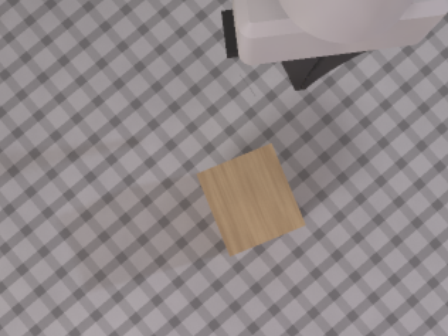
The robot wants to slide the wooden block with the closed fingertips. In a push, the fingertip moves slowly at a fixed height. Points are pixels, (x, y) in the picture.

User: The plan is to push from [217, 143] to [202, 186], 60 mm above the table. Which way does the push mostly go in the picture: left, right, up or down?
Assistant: down

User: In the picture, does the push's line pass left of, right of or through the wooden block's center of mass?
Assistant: Left of it

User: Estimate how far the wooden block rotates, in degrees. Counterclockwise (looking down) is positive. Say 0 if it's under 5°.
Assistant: 18
